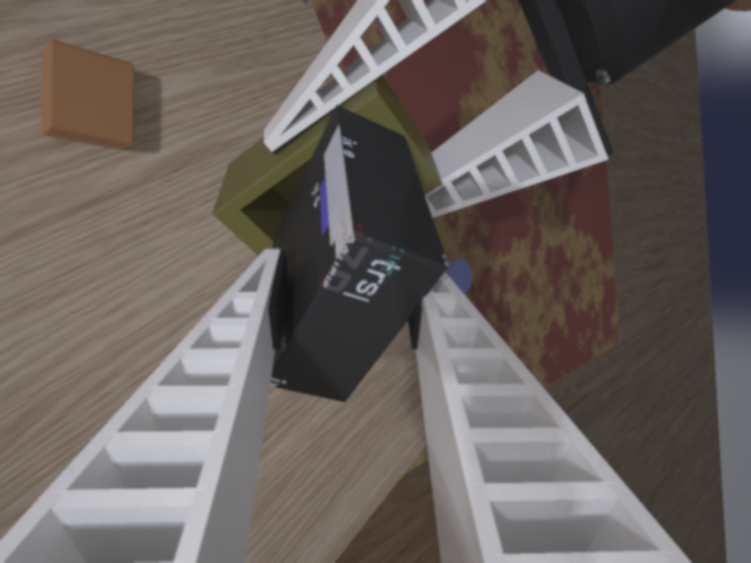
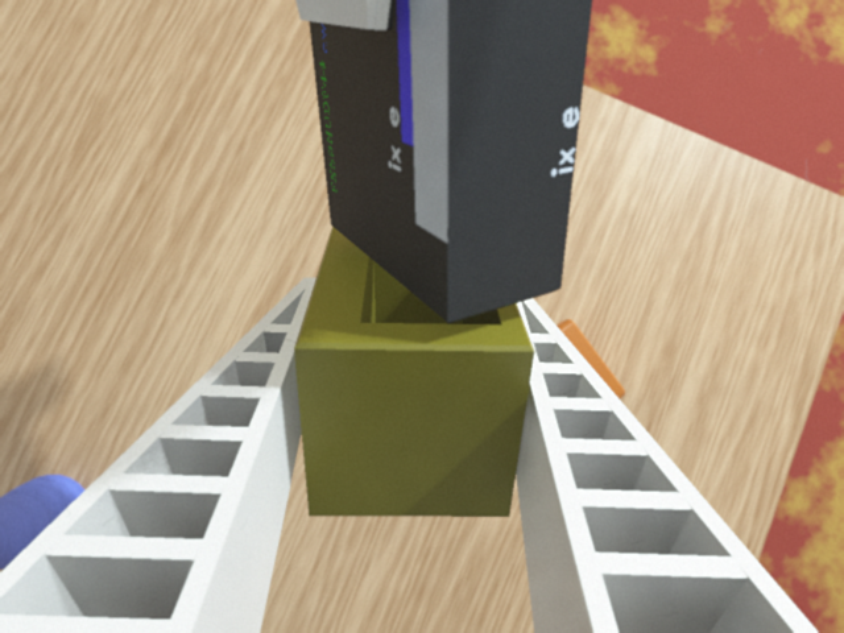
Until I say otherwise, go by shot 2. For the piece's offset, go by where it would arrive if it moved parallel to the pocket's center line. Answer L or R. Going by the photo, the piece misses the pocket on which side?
R
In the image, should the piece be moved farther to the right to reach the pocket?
No
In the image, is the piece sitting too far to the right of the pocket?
Yes
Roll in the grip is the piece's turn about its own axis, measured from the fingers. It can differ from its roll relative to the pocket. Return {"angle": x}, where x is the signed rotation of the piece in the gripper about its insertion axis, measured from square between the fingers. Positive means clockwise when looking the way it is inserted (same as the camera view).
{"angle": 26}
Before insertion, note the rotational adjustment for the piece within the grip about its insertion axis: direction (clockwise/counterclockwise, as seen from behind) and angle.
Counterclockwise, 26°
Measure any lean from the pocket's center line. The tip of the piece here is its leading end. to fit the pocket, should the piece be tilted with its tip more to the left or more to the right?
left
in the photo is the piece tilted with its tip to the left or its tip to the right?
right
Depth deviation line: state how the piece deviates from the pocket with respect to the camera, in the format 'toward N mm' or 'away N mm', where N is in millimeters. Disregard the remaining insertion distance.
toward 5.2 mm
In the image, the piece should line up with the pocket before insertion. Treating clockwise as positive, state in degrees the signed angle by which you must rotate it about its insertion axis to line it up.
+27°
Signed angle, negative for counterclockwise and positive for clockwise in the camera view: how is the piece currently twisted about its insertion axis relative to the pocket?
-27°
